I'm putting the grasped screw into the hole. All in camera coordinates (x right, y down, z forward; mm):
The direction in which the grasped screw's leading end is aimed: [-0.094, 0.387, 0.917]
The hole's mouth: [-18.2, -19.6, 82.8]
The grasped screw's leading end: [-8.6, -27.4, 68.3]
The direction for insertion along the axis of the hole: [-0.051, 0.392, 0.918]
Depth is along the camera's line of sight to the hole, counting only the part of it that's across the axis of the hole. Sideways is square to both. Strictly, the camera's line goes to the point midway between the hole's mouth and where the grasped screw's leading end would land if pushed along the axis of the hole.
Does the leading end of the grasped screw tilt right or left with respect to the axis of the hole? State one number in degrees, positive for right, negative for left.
-2
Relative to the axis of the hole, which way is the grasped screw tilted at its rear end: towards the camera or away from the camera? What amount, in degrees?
Towards, 1°
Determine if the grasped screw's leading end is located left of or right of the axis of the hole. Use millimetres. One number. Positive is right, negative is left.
9
